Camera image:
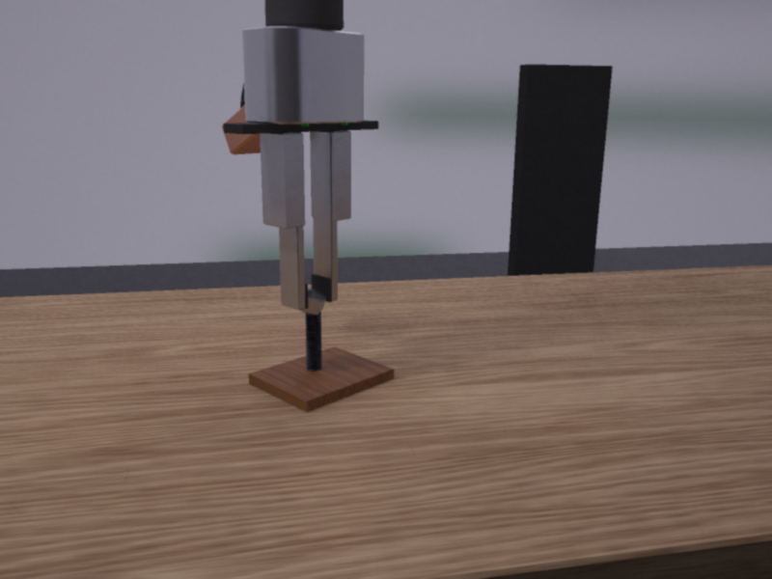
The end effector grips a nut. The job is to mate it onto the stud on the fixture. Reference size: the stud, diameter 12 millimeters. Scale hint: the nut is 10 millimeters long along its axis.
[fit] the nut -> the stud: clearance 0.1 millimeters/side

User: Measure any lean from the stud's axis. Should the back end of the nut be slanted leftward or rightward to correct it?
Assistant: It should be slanted leftward.

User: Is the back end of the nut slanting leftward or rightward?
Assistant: It slants rightward.

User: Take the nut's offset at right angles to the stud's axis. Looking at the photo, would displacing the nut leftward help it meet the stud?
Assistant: No

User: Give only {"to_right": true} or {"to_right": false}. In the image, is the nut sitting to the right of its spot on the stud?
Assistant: {"to_right": false}

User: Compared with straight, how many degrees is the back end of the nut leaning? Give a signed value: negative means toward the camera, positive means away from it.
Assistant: -10°

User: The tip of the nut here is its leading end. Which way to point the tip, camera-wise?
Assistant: Toward the camera.

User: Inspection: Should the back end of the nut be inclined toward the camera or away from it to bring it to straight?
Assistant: The back end should be inclined 10° away from the camera.
